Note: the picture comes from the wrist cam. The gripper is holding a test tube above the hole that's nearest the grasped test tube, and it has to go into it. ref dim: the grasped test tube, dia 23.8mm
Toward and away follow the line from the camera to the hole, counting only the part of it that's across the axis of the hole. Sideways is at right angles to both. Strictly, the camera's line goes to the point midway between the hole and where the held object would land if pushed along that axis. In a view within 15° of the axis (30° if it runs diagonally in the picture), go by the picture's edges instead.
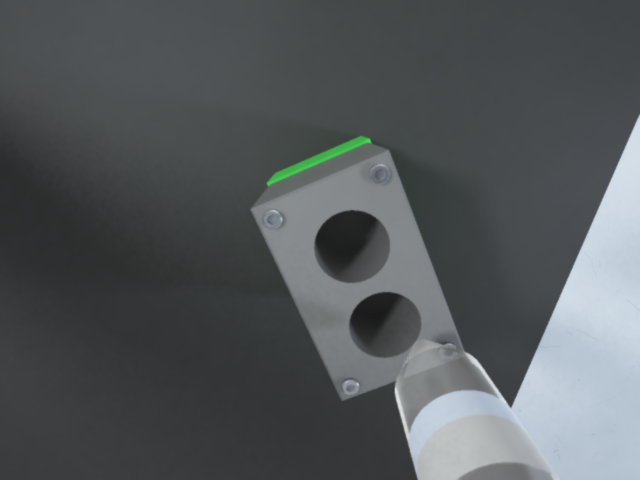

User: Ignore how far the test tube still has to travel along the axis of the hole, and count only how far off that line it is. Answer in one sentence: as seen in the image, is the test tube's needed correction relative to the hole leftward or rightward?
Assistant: Its needed correction is leftward.
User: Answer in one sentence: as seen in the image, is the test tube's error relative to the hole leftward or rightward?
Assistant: Its error is rightward.
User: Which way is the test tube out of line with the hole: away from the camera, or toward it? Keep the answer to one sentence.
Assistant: It is out of line away from the camera.
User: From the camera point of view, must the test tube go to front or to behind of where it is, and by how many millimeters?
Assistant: To front, 4 mm
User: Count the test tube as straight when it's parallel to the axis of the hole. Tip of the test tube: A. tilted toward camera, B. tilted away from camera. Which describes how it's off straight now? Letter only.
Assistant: B
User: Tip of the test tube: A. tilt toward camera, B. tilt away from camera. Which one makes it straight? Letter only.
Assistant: A
